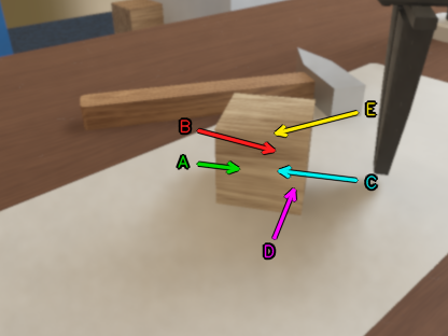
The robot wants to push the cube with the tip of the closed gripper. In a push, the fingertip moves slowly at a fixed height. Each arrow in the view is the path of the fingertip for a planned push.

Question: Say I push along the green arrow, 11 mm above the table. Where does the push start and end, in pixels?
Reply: From (198, 163) to (237, 168)

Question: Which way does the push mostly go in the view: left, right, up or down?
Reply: right

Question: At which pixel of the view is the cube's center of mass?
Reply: (266, 151)

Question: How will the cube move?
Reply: It slides along with almost no turn.
